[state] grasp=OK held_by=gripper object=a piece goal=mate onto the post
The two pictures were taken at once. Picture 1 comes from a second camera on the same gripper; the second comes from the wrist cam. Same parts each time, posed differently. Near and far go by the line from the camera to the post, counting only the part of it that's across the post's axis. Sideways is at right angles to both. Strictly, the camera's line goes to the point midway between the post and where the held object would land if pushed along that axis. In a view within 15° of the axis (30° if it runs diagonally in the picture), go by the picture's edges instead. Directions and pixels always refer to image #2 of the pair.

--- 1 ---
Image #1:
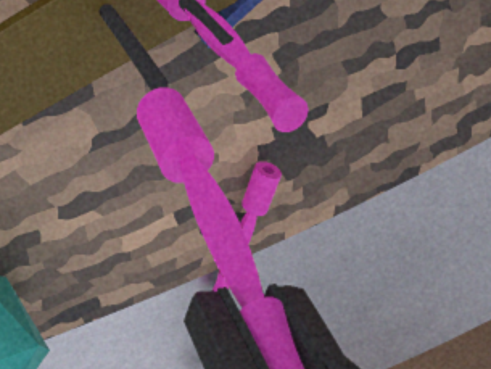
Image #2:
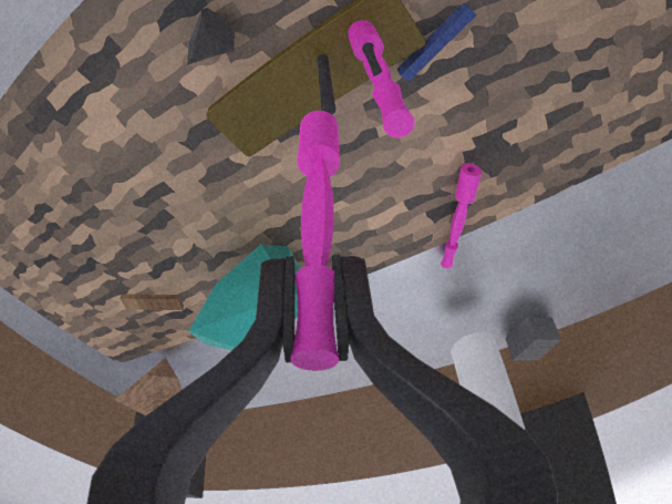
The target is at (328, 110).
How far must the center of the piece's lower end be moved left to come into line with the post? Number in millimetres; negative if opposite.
-3.8
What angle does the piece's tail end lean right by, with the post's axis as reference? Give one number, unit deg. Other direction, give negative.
-3
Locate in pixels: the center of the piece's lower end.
(319, 126)
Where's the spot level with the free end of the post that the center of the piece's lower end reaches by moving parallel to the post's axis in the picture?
(318, 111)
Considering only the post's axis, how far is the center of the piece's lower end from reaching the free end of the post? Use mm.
11.0 mm

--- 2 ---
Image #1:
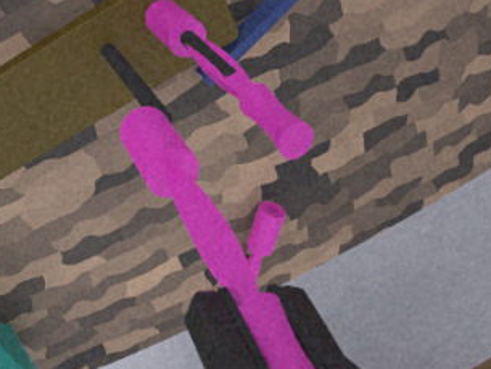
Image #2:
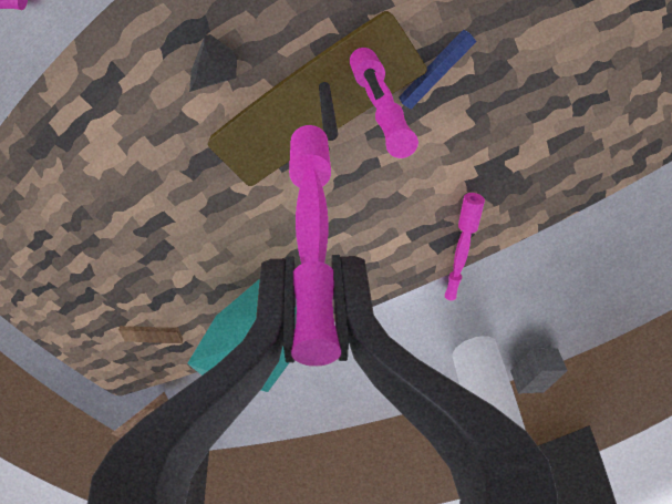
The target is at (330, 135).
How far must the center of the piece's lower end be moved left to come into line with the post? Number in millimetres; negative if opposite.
-7.8
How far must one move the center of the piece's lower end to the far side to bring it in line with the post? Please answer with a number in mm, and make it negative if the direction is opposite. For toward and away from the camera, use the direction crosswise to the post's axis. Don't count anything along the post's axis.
0.8
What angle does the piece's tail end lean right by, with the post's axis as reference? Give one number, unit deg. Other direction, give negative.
0
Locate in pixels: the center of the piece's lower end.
(309, 141)
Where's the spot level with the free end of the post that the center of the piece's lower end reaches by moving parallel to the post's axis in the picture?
(309, 134)
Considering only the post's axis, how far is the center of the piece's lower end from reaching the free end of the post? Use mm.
5.2 mm

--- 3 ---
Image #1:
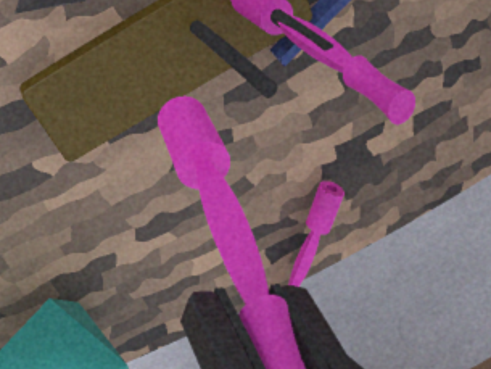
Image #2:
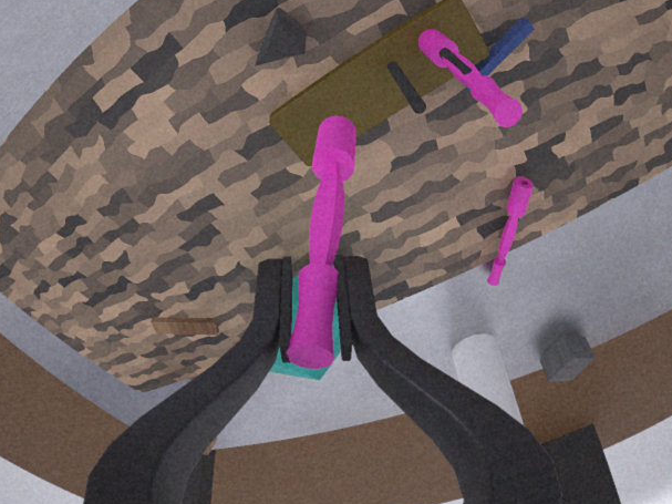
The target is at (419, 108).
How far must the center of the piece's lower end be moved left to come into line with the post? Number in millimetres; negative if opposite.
-30.3
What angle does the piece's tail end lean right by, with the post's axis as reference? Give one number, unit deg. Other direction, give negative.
-8
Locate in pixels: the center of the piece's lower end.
(337, 132)
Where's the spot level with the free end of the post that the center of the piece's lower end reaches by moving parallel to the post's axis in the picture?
(335, 122)
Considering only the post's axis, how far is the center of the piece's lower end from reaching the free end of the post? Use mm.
8.3 mm

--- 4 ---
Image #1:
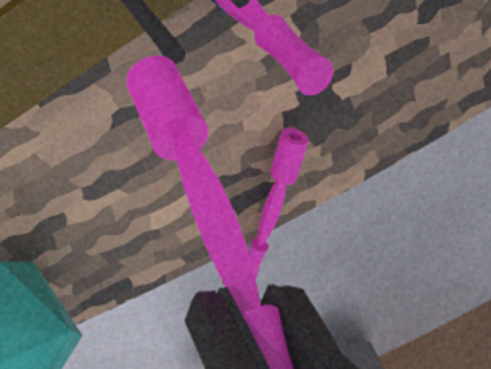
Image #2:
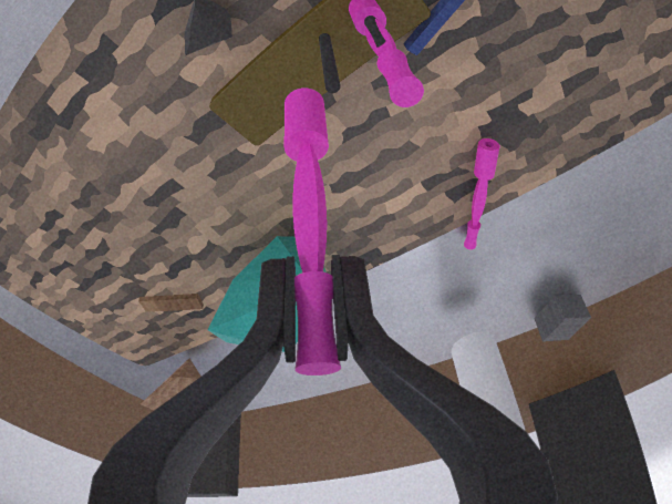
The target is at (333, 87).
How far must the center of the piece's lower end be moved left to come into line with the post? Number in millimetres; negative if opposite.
-10.0
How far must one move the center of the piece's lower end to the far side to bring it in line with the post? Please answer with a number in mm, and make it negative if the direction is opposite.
-0.6
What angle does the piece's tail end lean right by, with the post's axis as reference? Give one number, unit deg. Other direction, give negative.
0
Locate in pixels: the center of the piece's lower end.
(304, 103)
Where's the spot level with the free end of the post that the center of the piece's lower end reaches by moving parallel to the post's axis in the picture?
(303, 91)
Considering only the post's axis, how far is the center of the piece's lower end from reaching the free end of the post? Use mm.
8.8 mm

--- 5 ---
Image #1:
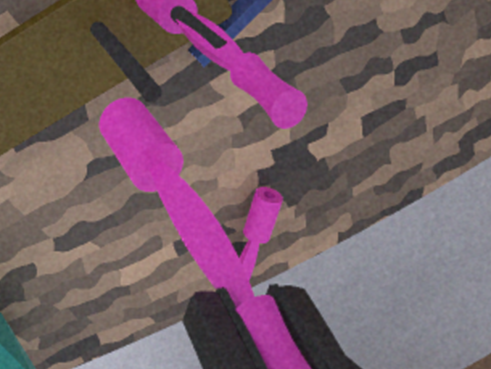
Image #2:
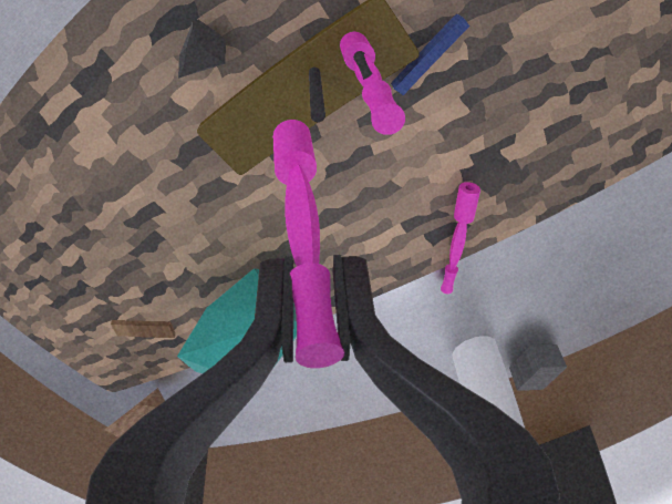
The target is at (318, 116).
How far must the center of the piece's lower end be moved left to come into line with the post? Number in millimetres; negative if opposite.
-9.2
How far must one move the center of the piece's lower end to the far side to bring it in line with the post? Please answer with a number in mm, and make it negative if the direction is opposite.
-4.8
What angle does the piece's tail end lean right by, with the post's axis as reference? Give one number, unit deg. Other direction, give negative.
4
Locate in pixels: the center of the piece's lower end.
(291, 135)
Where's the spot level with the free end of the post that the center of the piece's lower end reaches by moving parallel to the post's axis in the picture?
(292, 129)
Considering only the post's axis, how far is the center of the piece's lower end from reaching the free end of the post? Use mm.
5.5 mm
